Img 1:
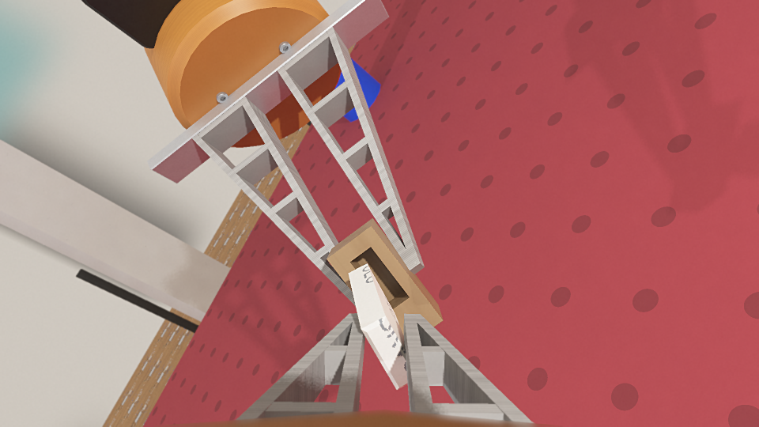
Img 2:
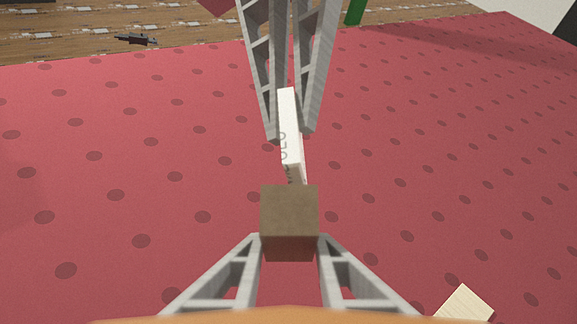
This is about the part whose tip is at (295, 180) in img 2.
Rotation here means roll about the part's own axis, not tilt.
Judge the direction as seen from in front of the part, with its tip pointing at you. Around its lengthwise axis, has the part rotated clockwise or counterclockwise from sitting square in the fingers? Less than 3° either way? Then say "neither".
Clockwise

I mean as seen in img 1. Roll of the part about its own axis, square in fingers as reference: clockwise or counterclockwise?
Counterclockwise

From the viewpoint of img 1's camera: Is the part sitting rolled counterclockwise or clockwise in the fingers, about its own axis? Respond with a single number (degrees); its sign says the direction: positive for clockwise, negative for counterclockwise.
-27.2

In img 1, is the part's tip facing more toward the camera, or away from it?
Away
